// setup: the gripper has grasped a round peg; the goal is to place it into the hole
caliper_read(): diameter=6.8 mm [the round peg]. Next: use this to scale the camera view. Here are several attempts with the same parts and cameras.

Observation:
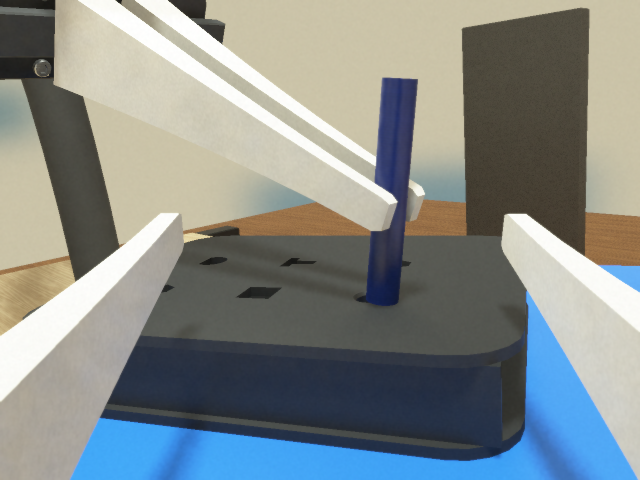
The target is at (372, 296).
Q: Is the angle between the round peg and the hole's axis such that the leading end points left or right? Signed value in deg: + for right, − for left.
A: -7
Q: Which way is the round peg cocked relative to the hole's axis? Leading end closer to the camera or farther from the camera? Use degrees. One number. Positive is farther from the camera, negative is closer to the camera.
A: +2
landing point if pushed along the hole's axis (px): (382, 302)

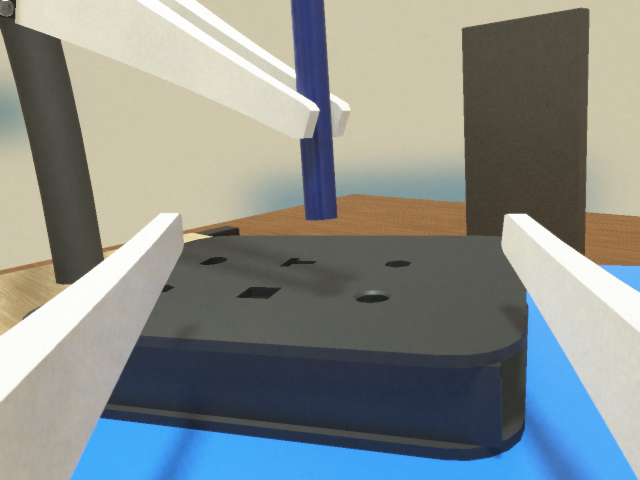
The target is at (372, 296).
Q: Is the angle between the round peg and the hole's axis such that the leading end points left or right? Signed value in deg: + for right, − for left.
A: 0
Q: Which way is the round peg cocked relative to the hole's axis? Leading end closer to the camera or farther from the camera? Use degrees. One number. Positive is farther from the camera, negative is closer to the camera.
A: -5
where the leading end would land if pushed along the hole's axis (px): (327, 299)
